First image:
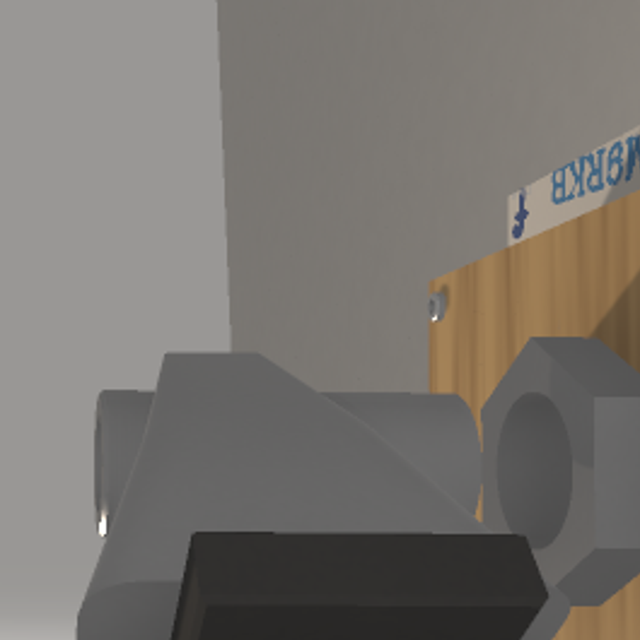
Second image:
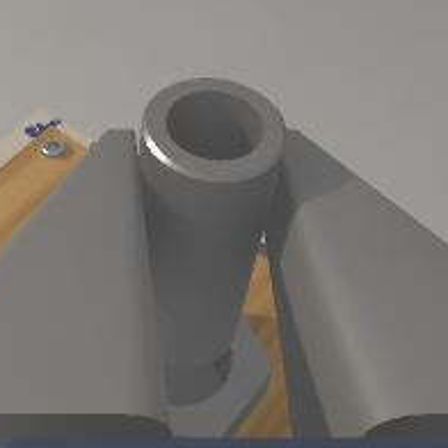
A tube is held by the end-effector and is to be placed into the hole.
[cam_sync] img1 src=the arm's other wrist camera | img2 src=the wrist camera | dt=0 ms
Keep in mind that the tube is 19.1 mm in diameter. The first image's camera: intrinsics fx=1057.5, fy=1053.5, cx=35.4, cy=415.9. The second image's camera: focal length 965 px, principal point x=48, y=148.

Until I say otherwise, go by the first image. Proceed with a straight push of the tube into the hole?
Yes. It's lined up and straight, so push it straight in.
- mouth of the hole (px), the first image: x=531, y=470
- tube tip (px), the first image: x=450, y=466
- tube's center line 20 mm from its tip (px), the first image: x=296, y=464
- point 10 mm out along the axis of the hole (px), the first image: x=455, y=469
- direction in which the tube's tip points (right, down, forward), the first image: [1.00, 0.01, 0.01]
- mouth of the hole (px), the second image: x=172, y=352
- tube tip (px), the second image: x=179, y=316
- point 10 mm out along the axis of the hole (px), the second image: x=178, y=320
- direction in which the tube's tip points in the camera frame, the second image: [0.00, 0.68, 0.73]
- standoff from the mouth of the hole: 11 mm
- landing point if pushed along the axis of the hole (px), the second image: x=173, y=350
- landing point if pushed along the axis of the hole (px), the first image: x=531, y=466
